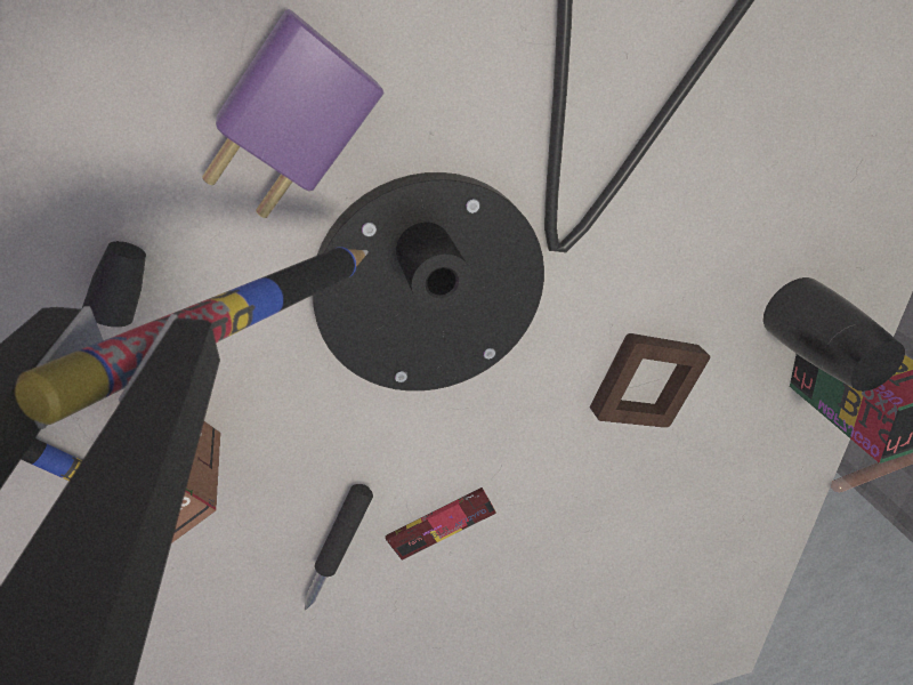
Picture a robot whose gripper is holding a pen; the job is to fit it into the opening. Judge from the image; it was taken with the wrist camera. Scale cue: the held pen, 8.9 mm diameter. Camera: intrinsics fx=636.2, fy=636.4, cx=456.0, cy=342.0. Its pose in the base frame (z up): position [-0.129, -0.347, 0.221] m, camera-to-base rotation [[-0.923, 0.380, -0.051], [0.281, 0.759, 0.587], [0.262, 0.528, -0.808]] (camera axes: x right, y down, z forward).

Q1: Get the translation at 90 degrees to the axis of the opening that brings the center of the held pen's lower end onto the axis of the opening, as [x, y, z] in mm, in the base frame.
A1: [-18.9, 24.1, 0.0]
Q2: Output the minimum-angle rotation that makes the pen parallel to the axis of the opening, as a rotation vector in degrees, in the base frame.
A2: [-22, -30, 0]
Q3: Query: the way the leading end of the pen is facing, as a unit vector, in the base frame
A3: [-0.49, 0.36, -0.80]
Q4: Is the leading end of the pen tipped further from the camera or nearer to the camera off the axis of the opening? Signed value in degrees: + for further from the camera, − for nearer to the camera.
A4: 26
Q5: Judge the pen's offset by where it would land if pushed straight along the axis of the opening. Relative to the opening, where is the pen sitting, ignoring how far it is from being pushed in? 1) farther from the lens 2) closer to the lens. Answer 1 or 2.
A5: 2
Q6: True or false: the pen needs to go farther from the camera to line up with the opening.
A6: True
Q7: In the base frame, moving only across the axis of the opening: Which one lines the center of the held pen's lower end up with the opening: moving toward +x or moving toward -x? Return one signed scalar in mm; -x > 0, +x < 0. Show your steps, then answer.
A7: Move to the right ≈ 17.7 mm, along [-1.00, -0.05, 0.00]
Move further from the camera ≈ 25.0 mm, along [-0.05, 1.00, 0.00]
x: 17.7 × -1.0 + 25.0 × -0.05 = -19.0 mm
So: 19.0
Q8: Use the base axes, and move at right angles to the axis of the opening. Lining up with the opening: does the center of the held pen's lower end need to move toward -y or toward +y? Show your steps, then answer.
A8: Move to the right ≈ 17.7 mm, along [-1.00, -0.05, 0.00]
Move further from the camera ≈ 25.0 mm, along [-0.05, 1.00, 0.00]
y: 17.7 × -0.05 + 25.0 × 1.0 = 24.1 mm
So: +y
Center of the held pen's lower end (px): (366,251)
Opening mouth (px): (442,283)
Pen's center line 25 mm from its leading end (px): (323,271)
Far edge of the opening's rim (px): (447,294)
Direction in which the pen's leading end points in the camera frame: [0.34, -0.33, 0.88]
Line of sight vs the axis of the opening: 31°
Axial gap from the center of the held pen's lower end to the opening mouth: 6.8 mm
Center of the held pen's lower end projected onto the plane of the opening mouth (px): (363,242)
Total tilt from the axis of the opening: 37°
